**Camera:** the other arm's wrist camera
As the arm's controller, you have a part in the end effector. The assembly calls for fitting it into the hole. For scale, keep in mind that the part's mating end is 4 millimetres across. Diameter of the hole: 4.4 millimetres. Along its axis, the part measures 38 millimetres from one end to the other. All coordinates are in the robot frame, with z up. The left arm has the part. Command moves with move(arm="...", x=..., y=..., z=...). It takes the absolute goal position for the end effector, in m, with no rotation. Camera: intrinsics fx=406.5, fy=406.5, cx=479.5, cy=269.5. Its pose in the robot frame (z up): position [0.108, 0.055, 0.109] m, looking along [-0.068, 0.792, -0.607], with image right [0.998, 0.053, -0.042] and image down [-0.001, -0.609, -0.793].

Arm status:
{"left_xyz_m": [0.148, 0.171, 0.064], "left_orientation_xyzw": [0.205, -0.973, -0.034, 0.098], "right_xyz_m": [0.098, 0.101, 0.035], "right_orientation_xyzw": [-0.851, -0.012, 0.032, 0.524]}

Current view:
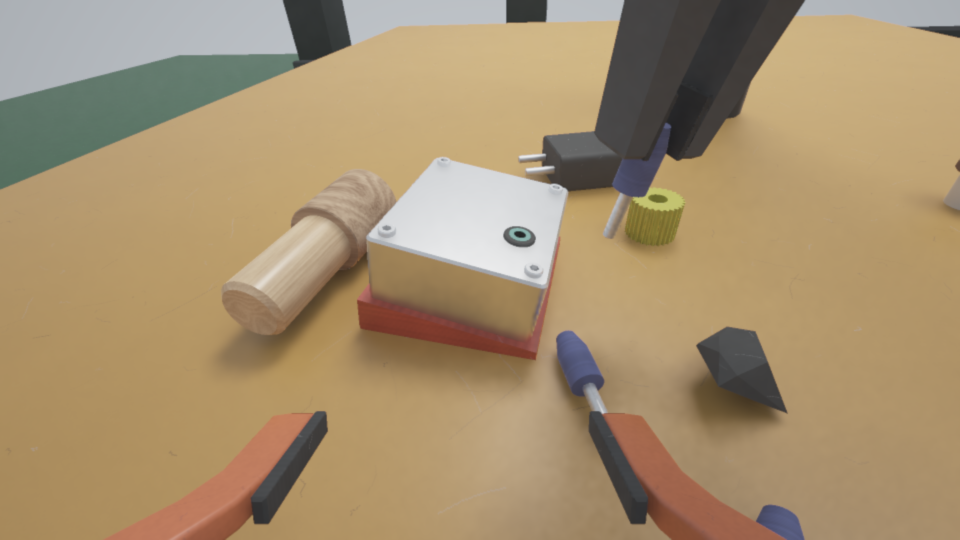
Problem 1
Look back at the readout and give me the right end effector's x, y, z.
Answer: [0.098, 0.101, 0.035]
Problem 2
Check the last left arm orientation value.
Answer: [0.205, -0.973, -0.034, 0.098]
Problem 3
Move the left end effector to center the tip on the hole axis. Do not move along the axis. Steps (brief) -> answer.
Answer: Now at [0.148, 0.171, 0.064]
Move by [-0.028, 0.002, 0.005]
x: 0.148 - 0.028 = 0.120
y: 0.171 + 0.002 = 0.173
z: 0.064 + 0.005 = 0.069
Answer: move(arm="left", x=0.120, y=0.173, z=0.069)
